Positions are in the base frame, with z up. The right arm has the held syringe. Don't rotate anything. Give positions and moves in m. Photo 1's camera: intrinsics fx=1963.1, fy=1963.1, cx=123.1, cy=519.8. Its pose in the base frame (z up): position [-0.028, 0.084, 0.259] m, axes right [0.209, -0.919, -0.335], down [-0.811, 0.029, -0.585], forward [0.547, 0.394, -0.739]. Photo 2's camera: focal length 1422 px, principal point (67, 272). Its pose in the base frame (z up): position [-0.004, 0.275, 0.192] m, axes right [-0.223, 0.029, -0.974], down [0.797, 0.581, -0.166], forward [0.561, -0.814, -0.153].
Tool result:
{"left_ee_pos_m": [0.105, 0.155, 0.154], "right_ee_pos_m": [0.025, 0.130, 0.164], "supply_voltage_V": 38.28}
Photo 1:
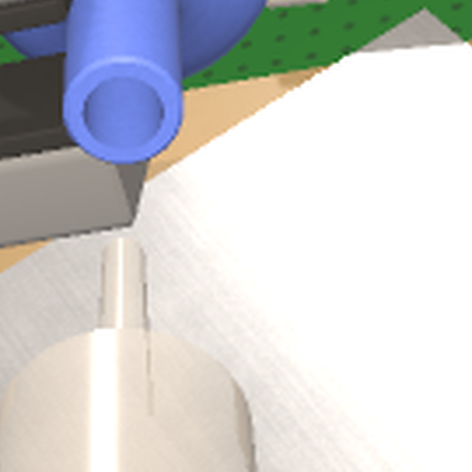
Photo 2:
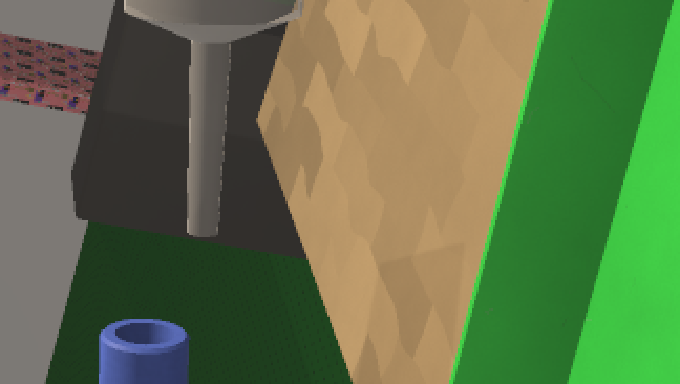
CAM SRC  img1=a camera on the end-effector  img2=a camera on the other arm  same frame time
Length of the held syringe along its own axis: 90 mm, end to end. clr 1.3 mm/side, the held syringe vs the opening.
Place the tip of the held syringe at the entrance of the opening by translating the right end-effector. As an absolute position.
[0.038, 0.132, 0.167]
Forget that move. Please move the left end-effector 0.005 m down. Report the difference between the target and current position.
[0.000, 0.000, -0.005]
